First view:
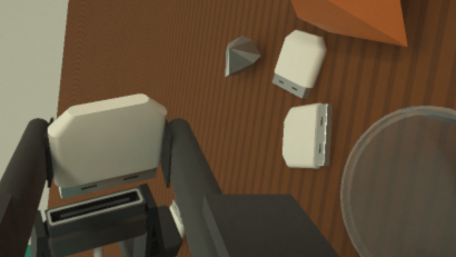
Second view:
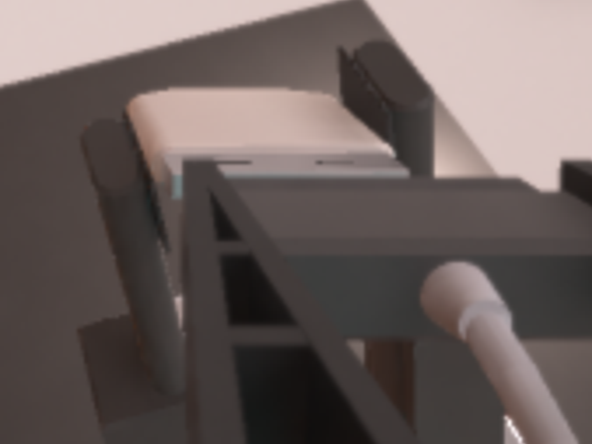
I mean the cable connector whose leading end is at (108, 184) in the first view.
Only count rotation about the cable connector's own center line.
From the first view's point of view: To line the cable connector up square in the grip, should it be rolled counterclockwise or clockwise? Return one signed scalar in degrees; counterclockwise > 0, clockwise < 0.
-17

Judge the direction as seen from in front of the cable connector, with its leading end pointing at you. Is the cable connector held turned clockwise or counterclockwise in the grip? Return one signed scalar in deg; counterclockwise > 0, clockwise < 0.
-17

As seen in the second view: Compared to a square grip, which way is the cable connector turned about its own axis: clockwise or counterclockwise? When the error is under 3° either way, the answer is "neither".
Clockwise

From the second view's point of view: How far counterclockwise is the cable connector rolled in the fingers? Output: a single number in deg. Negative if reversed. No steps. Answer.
-17
